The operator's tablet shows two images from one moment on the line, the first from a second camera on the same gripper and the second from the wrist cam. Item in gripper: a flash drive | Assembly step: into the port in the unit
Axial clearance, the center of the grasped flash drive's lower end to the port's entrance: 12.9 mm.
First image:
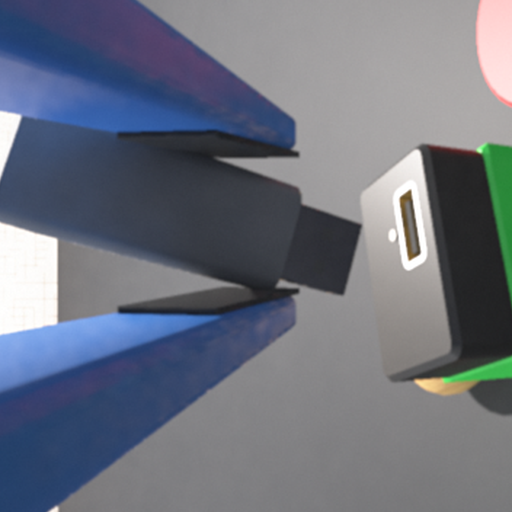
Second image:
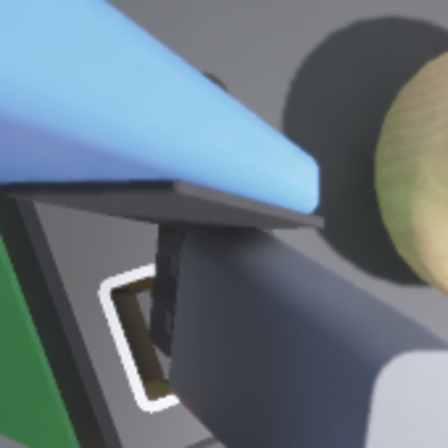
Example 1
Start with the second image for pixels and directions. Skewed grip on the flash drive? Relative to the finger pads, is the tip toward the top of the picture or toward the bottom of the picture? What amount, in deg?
16° up

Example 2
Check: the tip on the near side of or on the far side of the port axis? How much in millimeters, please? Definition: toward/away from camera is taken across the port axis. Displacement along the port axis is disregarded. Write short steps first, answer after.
The second image: tip at [176, 279], port at [151, 338]
The first image: tip at [347, 259], port at [409, 225]
Let g be the gap along the axis, d the offset away from the second image's camera, and s the offset downward in the second image
s ≈ -6.1 mm
In the second image it looks 1.3 mm out along the axis: 0.31 g + 0.95 d + 0.06 s = 1.3
In the first image it looks 9.8 mm out along the axis: 0.85 g + 0.53 d - 0.03 s = 9.8
Solving: g = 12.8 mm, d = -2.4 mm
Final answer: 2.4 mm to the near side

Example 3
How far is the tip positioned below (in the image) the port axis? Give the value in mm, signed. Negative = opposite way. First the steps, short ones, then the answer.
Tip at [176, 279], port at [151, 338]
Gap along the axis ≈ 12.9 mm
Pushed straight in, it lands at [134, 278]
Its miss has a component of 58.4 px toward the top of the picture
Scale that way ≈ 9.6 px/mm
Offset = 58.4 / 9.6 = 6.1 mm
Final answer: -6.1

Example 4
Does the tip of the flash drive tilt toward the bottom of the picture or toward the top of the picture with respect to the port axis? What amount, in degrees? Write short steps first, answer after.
Tip at [176, 279]
30 mm back along its center line: [297, 375]
If it were straight, that would be at [308, 284]
The difference has a component of 91.0 px toward the bottom of the picture
At about 12.93 px/mm, that's 91.0 / 12.93 = 7.0 mm
Its rear end leans asin(7.0 / 30) = 13° that way, so its tip points toward the top of the picture
Final answer: 13° up

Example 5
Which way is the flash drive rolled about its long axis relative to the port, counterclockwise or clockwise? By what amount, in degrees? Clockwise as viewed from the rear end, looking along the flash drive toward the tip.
20° clockwise

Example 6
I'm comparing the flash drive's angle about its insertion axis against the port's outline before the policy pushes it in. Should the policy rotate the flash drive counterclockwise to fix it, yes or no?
Yes.
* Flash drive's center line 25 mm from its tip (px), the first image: [199, 215]
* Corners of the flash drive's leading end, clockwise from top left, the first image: [350, 224], [363, 224], [344, 296], [331, 294]
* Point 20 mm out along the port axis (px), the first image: [304, 218]
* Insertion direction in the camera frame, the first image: [0.82, 0.05, 0.57]
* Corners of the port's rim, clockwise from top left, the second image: [107, 289], [155, 273], [194, 385], [148, 403]
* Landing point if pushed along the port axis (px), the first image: [414, 261]
